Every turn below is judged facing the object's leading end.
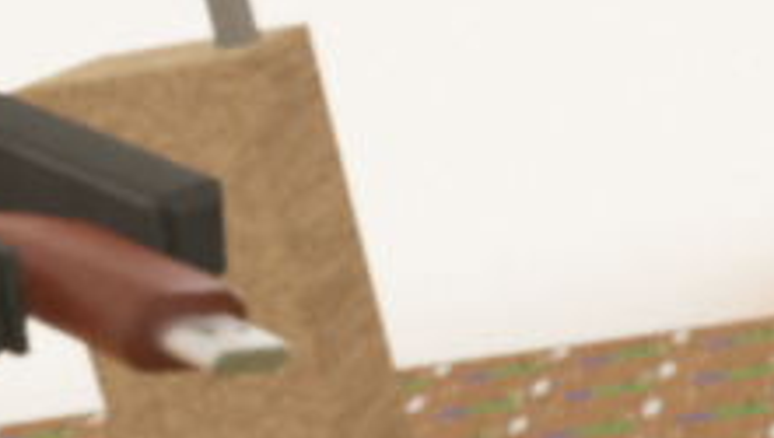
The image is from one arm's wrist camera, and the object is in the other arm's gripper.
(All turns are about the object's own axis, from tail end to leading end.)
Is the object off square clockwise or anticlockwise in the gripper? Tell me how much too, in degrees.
Clockwise, 14 deg
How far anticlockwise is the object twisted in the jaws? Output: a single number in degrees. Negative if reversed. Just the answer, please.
-14
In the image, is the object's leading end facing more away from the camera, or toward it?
Toward
